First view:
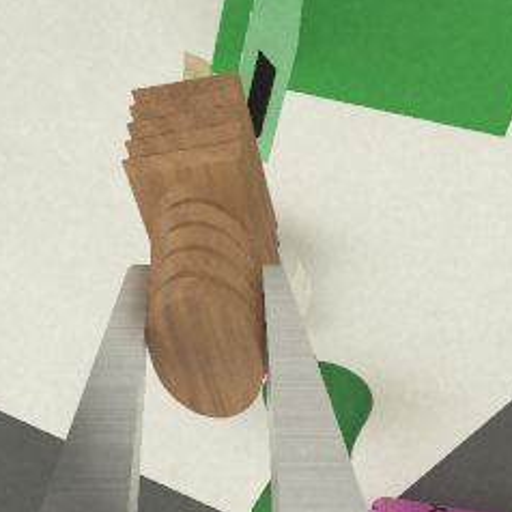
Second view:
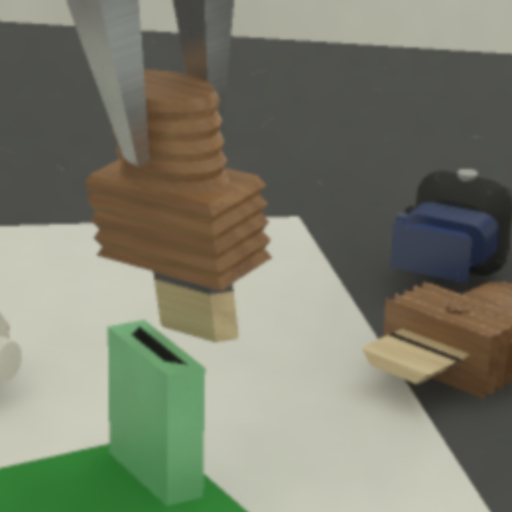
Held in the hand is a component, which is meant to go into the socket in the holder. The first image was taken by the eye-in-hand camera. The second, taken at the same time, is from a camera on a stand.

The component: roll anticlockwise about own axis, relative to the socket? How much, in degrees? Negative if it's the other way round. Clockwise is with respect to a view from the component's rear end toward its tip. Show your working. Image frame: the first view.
Across its tip, its midline runs from (199, 97) to (218, 94)
Matched to the socket, that would run from (198, 94) to (218, 97)
So it's rolled about 22° anticlockwise
Answer: 22

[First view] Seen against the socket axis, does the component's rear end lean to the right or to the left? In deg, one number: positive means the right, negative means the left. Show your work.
Tip at (208, 95)
50 mm back along its center line: (207, 290)
If it were straight, that would be at (163, 281)
The difference has a component of 44.8 px to the right
At about 6.31 px/mm, that's 44.8 / 6.31 = 7.1 mm
Its rear end leans asin(7.1 / 50) = 8° that way, so its tip points to the left
Answer: 8

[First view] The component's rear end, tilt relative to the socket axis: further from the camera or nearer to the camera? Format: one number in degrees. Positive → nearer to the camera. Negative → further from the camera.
-1

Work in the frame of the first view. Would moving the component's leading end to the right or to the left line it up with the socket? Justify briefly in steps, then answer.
Tip at (208, 95), socket at (258, 101)
Gap along the axis ≈ 2.2 mm
Pushed straight in, it lands at (210, 89)
Its miss has a component of 49.4 px to the left
Scale that way ≈ 4.77 px/mm
Offset = 49.4 / 4.77 = 10.4 mm
Answer: Right

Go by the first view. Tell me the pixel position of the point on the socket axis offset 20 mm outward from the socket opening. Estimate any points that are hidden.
(248, 164)

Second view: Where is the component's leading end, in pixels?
(193, 331)

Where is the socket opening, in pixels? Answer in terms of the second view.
(155, 346)

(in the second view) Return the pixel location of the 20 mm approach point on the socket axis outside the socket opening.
(155, 269)

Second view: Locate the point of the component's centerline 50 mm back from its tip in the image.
(168, 138)

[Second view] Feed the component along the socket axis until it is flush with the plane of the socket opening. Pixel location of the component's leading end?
(193, 339)

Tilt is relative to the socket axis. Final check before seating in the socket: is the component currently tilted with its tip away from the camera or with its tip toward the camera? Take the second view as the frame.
It is tilted with its tip 4° away from the camera.

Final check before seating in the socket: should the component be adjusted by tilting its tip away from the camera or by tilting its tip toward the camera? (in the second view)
It should be adjusted by tilting its tip 4° toward the camera.
